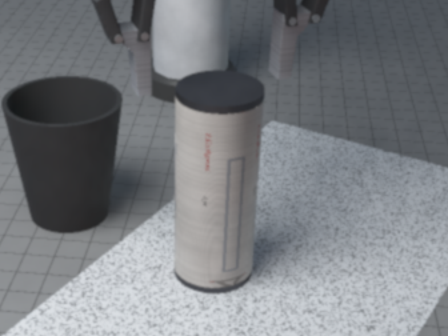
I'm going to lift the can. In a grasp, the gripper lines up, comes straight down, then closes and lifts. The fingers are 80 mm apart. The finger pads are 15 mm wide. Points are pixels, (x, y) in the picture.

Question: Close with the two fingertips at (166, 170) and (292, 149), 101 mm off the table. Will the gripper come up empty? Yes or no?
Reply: Yes
